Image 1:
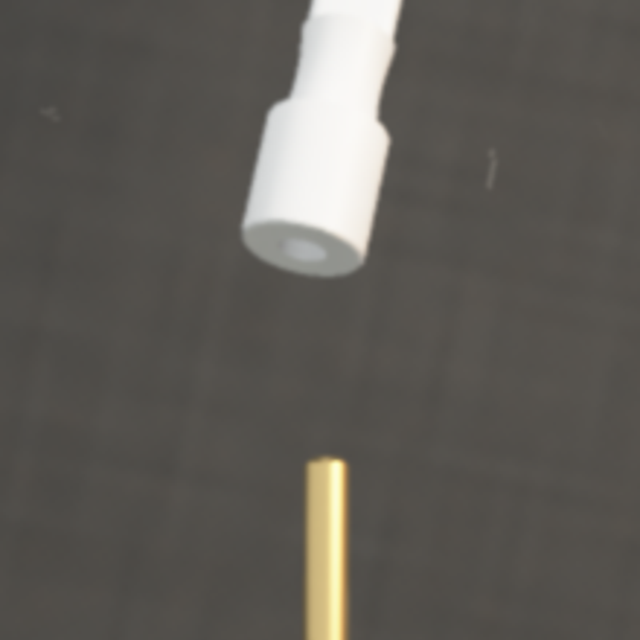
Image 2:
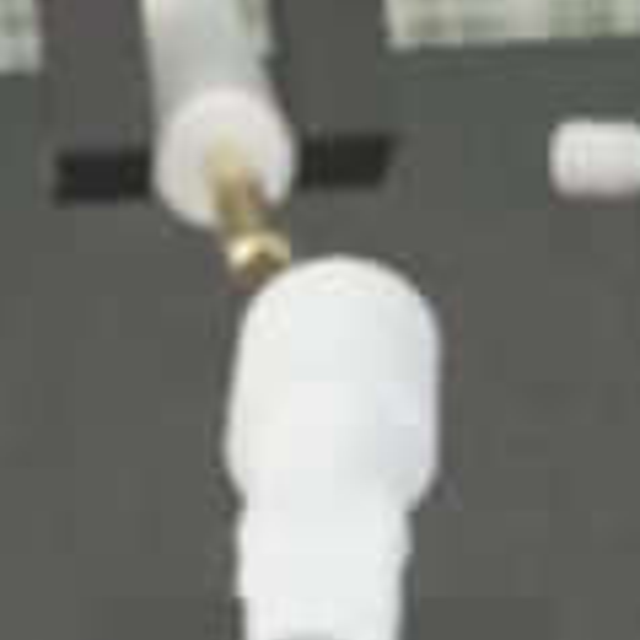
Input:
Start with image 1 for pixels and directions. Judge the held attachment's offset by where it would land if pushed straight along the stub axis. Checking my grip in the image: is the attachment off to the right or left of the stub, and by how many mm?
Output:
Left, 2.9 mm
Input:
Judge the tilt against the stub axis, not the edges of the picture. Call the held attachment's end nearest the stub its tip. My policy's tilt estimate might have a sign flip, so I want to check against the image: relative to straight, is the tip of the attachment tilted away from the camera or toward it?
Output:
The tip is tilted toward the camera.
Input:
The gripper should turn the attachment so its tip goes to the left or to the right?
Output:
So the tip goes to the right.
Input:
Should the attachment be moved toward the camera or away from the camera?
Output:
away from the camera
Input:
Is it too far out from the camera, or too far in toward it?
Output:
Too far in toward the camera, 2.9 mm.
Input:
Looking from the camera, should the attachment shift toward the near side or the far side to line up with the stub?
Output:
Far side
